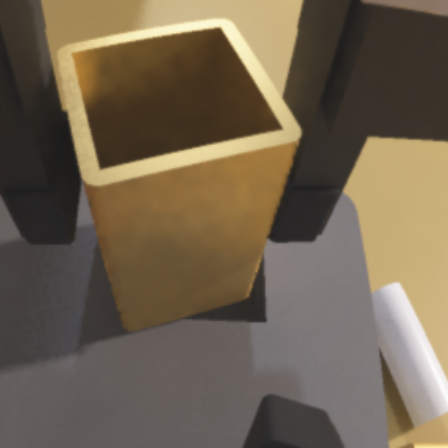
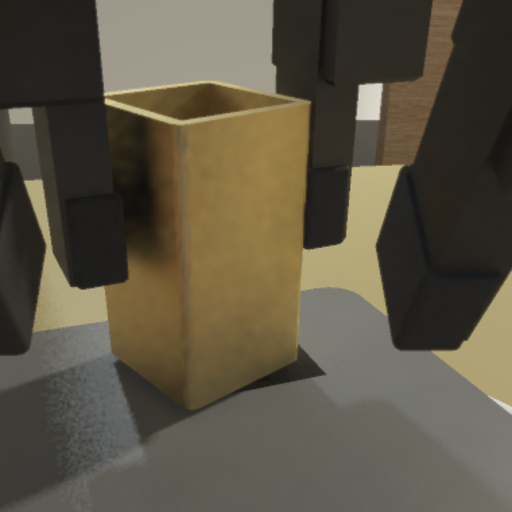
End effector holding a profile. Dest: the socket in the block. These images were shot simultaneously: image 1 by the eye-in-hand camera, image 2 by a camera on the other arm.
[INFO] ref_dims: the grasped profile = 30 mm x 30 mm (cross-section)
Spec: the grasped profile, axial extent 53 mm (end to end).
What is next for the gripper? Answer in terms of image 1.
Swing the profile's top 2° away from the camera, pivoting on its bottom. Twist it 20° clockwise, as seen from its top. Shift the profile 7.1 mm right and 1.3 mm away from the camera. Then slide it straight in.

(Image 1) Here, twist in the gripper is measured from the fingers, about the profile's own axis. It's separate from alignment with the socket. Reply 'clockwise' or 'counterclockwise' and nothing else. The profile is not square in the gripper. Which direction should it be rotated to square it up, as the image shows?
clockwise

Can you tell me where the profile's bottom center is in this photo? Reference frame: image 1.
[170, 258]

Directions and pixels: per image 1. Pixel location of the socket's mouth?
[200, 259]

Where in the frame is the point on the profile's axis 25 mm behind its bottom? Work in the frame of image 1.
[169, 197]

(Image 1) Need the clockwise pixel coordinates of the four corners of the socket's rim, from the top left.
[141, 204], [261, 211], [266, 322], [128, 315]

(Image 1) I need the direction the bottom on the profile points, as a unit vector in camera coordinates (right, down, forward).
[-0.05, 0.53, 0.85]

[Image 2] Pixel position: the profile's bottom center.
[203, 353]

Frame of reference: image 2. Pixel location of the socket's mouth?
[232, 353]

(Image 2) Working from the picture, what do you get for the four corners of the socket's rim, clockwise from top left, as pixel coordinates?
[147, 333], [270, 313], [326, 374], [184, 403]

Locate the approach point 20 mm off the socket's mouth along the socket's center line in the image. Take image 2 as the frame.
[232, 270]

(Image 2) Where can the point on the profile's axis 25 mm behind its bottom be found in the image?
[200, 247]

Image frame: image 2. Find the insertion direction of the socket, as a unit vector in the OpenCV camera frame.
[-0.01, 0.89, 0.45]

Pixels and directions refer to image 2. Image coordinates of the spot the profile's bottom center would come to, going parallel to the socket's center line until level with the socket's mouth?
[203, 361]

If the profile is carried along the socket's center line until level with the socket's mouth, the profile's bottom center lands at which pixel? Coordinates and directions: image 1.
[170, 262]
